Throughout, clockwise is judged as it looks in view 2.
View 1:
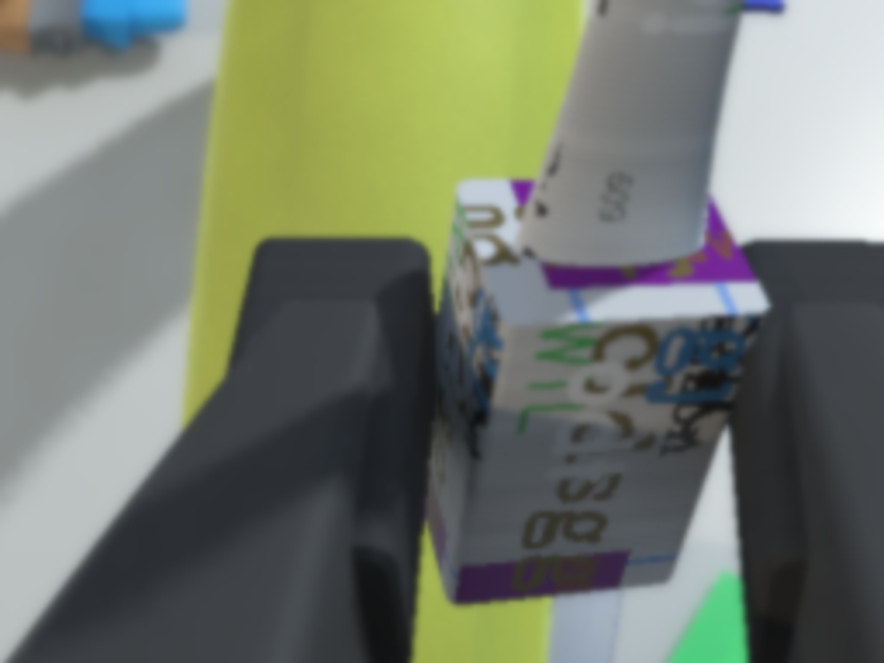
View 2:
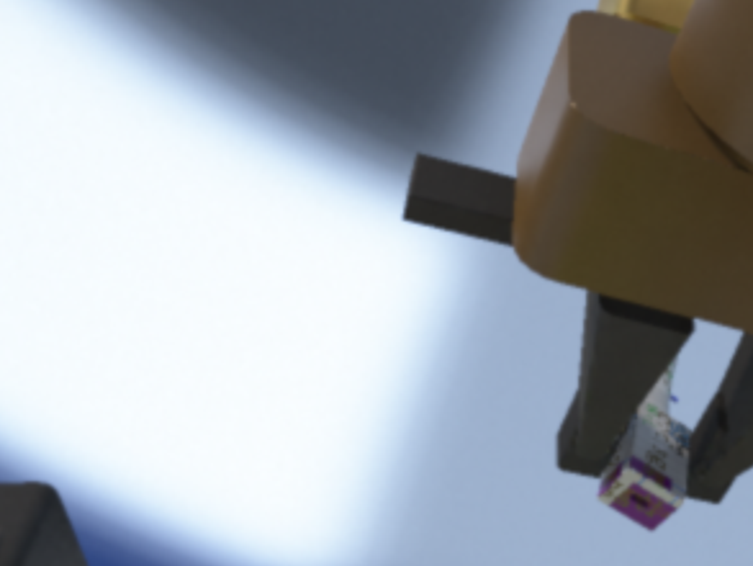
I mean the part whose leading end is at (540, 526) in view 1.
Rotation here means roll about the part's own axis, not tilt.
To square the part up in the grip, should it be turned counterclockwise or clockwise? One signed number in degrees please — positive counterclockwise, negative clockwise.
15
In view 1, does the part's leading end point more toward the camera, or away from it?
Away
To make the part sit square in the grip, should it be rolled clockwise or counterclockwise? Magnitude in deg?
15° counterclockwise
